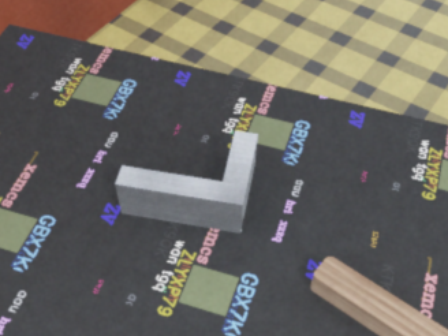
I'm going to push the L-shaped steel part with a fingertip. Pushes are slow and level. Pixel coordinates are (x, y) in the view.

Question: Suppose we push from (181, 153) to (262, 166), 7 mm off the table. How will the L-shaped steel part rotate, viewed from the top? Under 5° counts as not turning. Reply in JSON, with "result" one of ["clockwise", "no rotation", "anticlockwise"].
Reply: {"result": "clockwise"}

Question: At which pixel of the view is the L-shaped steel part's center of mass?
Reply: (202, 190)

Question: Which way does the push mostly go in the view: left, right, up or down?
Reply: right
